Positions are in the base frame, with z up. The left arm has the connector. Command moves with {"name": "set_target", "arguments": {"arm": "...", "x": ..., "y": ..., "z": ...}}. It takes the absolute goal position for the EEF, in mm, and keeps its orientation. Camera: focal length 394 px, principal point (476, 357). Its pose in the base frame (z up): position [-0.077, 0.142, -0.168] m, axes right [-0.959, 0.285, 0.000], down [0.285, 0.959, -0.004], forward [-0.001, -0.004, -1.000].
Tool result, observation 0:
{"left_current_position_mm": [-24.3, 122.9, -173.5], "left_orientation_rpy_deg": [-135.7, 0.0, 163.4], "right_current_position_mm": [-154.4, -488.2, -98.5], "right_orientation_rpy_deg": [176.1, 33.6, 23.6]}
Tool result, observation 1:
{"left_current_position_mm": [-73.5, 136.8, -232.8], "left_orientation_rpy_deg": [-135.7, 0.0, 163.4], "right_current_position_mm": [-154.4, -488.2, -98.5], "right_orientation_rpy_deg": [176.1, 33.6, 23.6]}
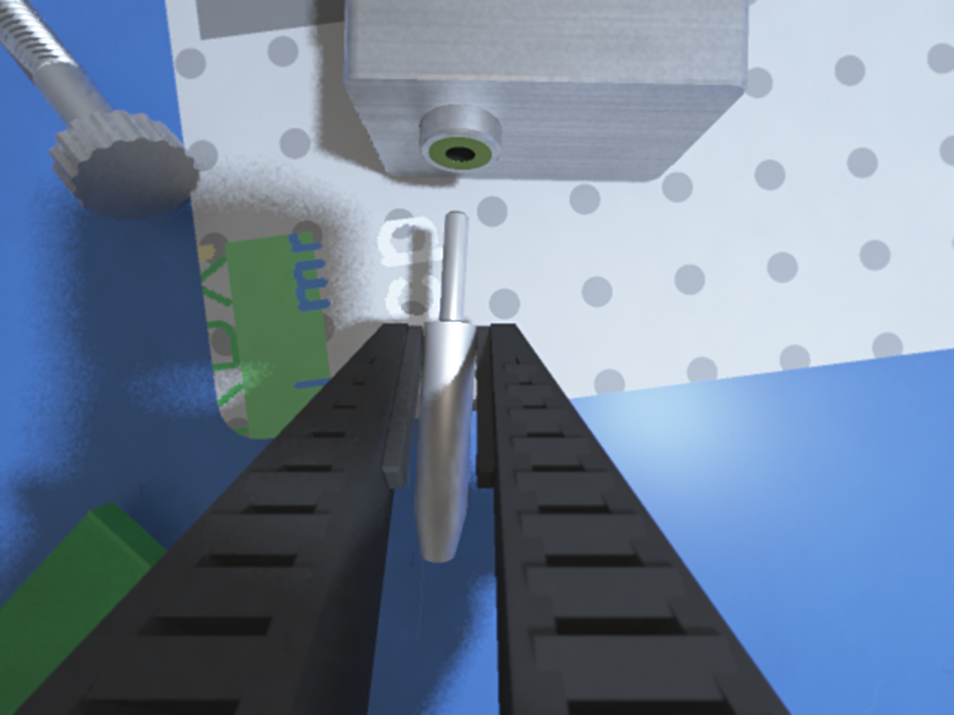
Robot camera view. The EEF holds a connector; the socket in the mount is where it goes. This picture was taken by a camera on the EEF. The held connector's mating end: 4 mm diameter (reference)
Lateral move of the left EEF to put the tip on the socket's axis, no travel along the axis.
{"name": "set_target", "arguments": {"arm": "left", "x": -73.9, "y": 136.9, "z": -231.0}}
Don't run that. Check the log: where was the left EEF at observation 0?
[-24.3, 122.9, -173.5]
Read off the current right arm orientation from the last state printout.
[176.1, 33.6, 23.6]
